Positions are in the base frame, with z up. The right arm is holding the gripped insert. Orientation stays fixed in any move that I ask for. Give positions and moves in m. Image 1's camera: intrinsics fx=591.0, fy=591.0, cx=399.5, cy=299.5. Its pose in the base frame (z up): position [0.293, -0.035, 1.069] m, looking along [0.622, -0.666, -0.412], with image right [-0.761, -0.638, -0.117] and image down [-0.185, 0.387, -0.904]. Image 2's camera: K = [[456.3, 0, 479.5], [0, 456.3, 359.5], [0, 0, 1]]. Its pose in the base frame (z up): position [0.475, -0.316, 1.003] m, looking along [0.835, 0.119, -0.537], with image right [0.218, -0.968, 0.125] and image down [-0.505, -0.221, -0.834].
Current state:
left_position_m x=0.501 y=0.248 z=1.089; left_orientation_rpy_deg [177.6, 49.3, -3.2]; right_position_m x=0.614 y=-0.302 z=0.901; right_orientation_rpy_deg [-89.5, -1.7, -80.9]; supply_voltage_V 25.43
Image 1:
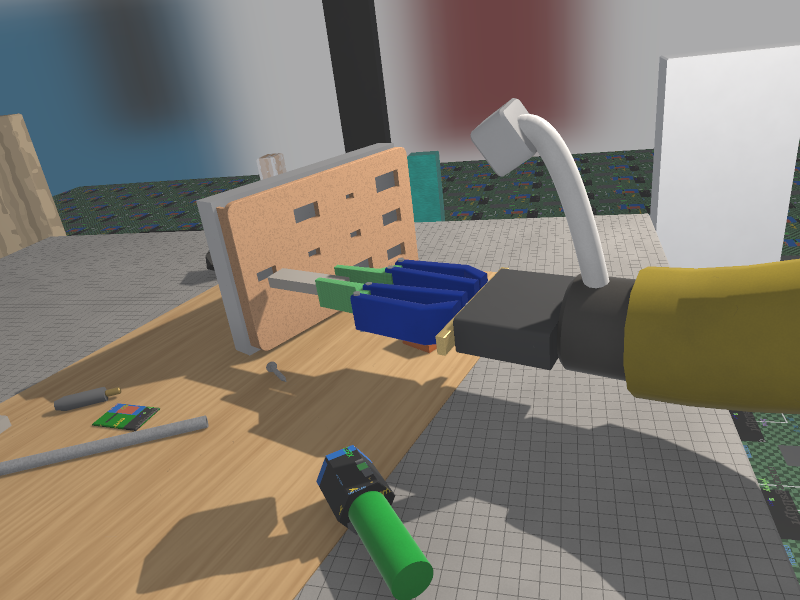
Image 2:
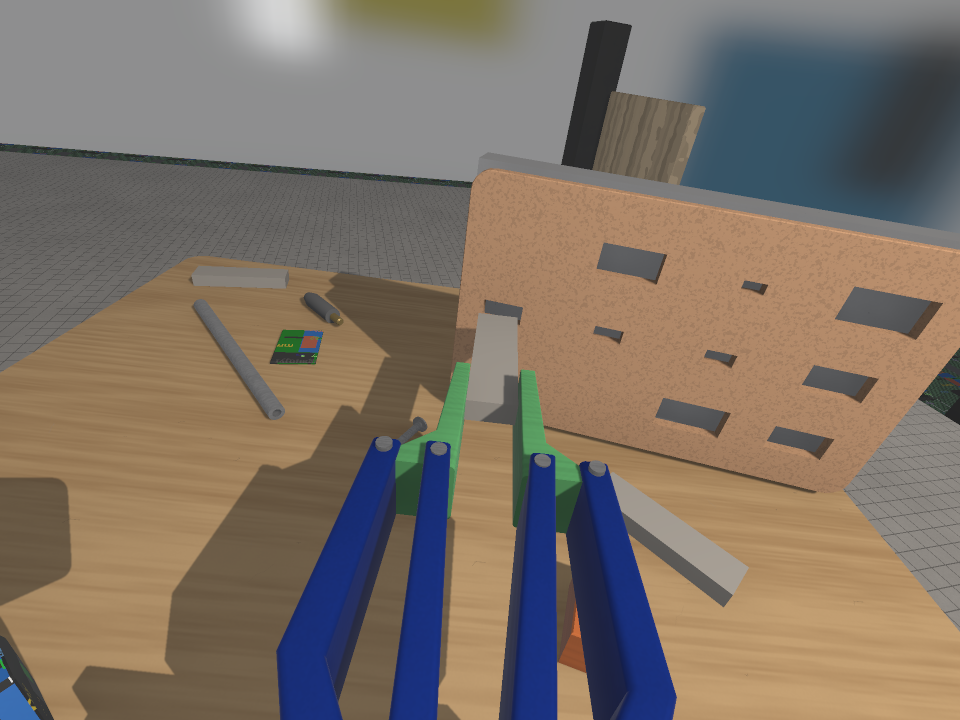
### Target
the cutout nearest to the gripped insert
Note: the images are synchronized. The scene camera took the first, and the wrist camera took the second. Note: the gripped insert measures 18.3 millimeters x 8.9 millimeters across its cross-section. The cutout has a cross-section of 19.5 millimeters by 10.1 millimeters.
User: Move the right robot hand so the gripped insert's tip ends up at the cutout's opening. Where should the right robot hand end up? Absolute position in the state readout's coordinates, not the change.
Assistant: x=0.626 y=-0.302 z=0.901
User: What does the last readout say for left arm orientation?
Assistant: [177.6, 49.3, -3.2]
